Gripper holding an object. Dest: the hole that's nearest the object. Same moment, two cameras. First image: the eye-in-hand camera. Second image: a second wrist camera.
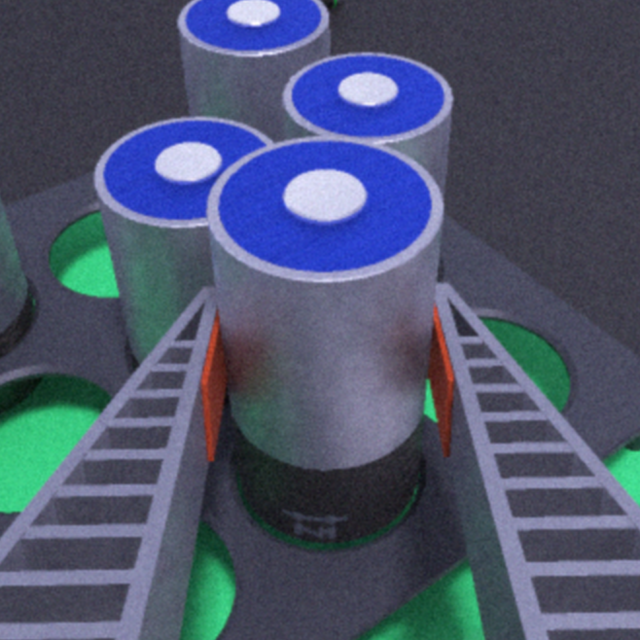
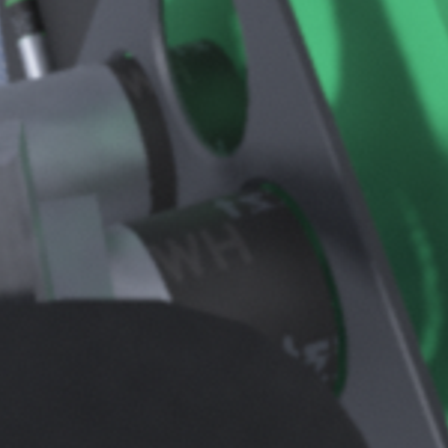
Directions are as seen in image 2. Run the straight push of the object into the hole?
Yes. It's lined up and straight, so guide it straight in.
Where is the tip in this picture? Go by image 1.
(329,466)
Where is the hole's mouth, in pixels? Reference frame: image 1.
(327,467)
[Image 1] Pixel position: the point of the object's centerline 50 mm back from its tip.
(325,260)
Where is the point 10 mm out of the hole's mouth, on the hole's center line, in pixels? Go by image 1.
(327,432)
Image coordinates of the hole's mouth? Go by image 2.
(283,298)
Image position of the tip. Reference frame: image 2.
(282,297)
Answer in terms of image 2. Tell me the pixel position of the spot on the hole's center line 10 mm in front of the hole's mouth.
(220,316)
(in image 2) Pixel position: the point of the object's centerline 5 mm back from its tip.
(251,306)
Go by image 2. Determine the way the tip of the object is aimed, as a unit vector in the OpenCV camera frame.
[0.94, -0.27, 0.21]
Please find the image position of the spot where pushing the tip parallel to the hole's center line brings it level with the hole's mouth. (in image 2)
(283,296)
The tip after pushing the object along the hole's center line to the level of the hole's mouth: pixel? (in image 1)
(329,467)
